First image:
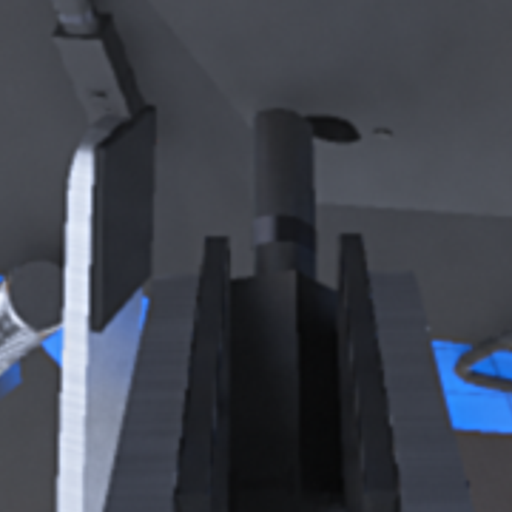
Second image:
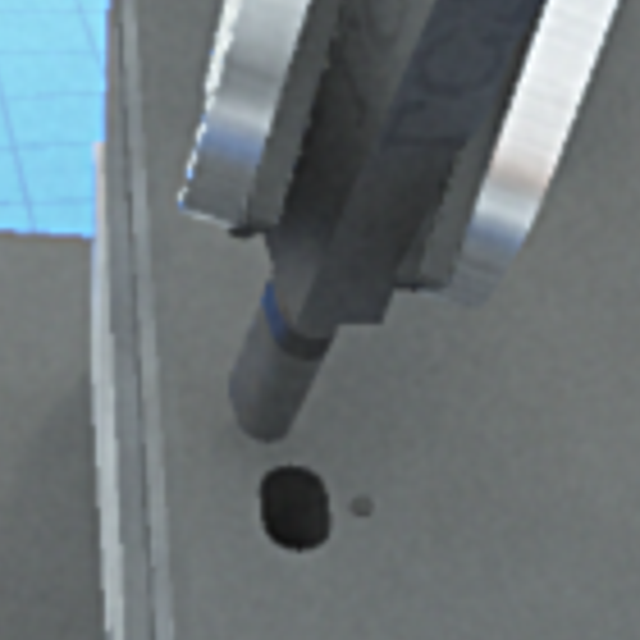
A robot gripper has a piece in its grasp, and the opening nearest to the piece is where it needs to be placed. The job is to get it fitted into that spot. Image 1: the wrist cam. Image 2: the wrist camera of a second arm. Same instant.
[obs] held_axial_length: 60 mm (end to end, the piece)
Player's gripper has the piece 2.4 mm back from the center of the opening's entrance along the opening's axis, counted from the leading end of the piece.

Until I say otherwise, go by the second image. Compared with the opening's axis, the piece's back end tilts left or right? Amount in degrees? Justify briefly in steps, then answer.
Tip at [258, 407]
30 mm back along its center line: [380, 125]
If it were straight, that would be at [311, 118]
The difference has a component of 69.8 px right
At about 14.78 px/mm, that's 69.8 / 14.78 = 4.7 mm
Its back end leans asin(4.7 / 30) = 9° that way, so its tip points left
Answer: 9° right

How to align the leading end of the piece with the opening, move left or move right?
Right

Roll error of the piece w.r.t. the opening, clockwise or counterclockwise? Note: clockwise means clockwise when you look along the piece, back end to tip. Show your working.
Across its tip, its midline runs from [232, 408] to [284, 406]
Matched to the opening, that would run from [231, 404] to [285, 410]
So it's rolled about 11° counterclockwise
Answer: Counterclockwise

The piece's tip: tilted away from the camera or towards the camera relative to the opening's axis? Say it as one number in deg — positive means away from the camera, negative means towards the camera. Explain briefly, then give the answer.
If it were straight, the piece would be seen about 40° from end-on
It's seen about 43° from end-on
Its back end leans 43 - 40 = 3° away from the camera, so its tip points towards the camera
Answer: -3

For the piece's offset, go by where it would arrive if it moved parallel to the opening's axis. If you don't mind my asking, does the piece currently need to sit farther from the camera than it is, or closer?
closer

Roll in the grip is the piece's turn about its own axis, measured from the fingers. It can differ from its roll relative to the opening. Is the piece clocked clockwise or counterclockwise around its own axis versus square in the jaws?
Counterclockwise
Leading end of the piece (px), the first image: [282, 121]
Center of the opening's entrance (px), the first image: [330, 129]
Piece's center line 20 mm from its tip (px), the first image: [286, 327]
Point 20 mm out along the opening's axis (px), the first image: [306, 321]
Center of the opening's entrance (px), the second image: [295, 507]
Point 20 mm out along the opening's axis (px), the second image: [333, 345]
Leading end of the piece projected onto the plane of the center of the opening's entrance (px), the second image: [255, 425]
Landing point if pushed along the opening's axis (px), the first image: [286, 98]
